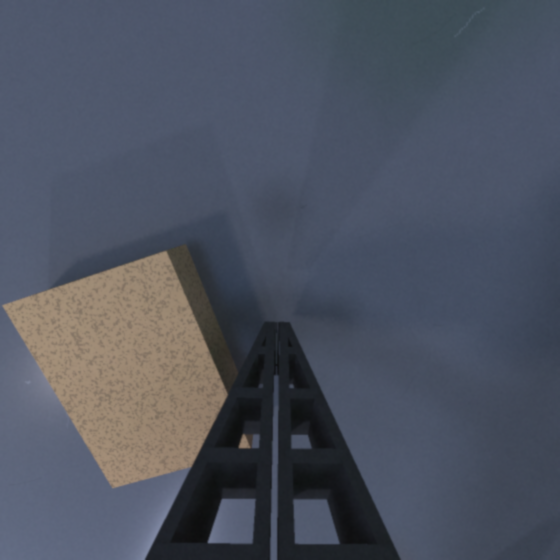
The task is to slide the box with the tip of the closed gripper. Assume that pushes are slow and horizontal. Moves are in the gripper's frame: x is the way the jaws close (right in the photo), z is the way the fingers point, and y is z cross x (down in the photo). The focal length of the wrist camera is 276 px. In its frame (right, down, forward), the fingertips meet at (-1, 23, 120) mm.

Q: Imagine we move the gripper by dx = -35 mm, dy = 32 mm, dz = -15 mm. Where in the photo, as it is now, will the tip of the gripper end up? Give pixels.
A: (200, 402)

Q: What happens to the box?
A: It slides, and turns clockwise by about 25° (seen from above).
